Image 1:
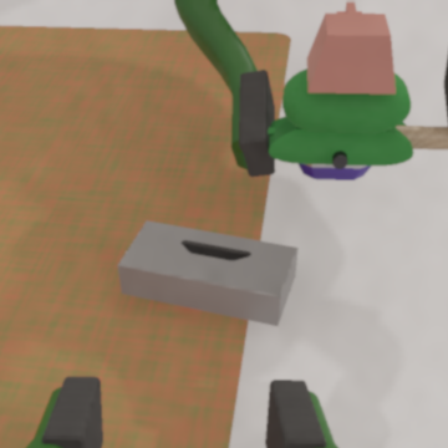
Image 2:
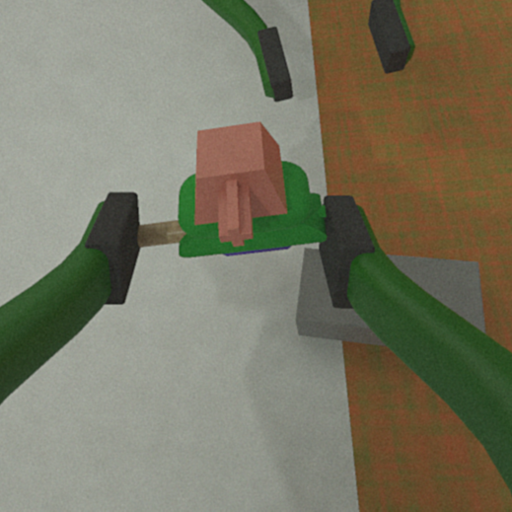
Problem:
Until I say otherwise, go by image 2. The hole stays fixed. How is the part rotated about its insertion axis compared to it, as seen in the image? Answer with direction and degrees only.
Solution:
counterclockwise 13 degrees

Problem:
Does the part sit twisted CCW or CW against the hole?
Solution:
It sits twisted 13° CCW.

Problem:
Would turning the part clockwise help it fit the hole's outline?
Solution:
Yes.

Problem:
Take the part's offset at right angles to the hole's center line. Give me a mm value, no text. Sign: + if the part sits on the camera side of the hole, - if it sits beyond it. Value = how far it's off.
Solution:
-1.3

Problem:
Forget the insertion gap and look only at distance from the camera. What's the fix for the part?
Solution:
Move it toward the camera.

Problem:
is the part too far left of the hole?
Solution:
yes

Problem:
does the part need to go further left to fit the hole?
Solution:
no

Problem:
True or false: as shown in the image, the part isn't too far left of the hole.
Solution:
False
